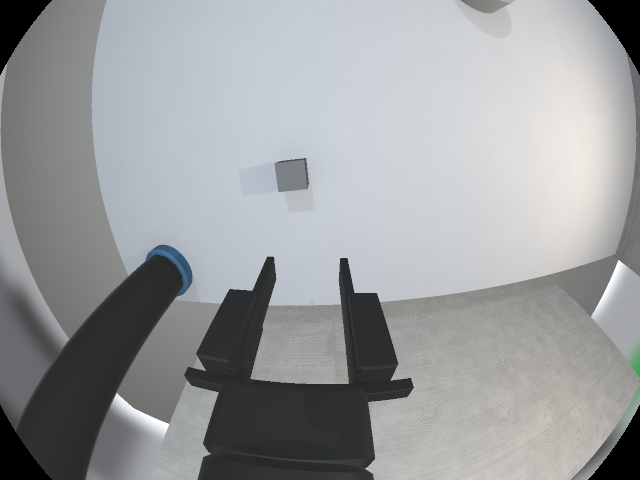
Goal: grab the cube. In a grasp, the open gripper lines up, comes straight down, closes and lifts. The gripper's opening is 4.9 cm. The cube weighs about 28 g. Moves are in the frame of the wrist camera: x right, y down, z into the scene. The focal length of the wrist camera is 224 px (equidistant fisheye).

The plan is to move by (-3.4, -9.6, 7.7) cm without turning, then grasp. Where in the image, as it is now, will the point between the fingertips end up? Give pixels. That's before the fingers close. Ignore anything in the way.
(281, 175)

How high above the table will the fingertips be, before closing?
1.1 cm

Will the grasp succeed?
No

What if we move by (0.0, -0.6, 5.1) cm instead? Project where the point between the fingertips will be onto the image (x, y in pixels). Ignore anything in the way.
(310, 256)

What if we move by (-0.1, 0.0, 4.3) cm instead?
(308, 263)
